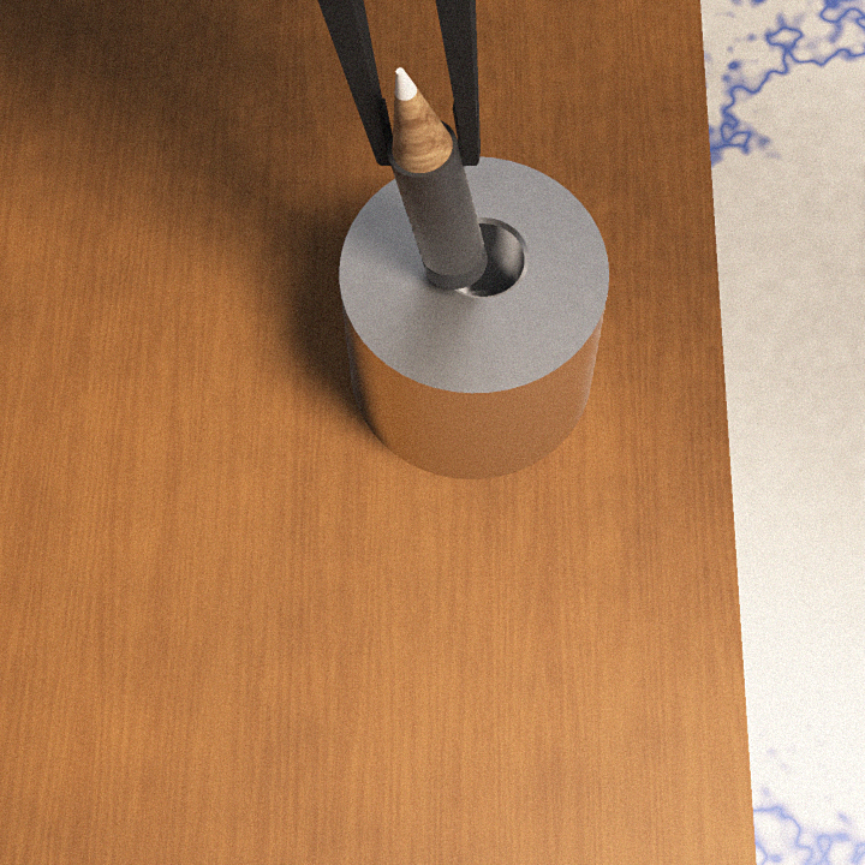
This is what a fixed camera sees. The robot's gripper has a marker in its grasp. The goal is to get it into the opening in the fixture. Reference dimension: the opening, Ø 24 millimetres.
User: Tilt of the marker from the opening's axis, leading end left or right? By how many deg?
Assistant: right, 8.7 degrees

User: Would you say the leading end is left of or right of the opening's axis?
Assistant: left

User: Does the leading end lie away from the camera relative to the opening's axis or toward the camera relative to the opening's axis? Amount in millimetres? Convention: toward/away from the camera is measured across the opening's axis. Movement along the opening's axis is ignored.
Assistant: toward, 4.5 mm

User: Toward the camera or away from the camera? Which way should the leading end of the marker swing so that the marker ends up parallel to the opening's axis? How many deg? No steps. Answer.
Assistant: away, 0.4 degrees
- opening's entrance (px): (482, 257)
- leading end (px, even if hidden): (456, 263)
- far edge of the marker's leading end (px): (457, 239)
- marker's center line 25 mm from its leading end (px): (442, 217)
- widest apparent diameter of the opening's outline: 84 px
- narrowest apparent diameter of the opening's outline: 73 px
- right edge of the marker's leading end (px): (484, 261)
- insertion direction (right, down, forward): [0.01, 0.40, 0.92]
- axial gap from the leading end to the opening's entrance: 4.2 mm
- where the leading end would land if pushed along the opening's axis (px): (456, 270)
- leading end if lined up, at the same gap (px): (483, 250)
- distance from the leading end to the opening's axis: 8.7 mm
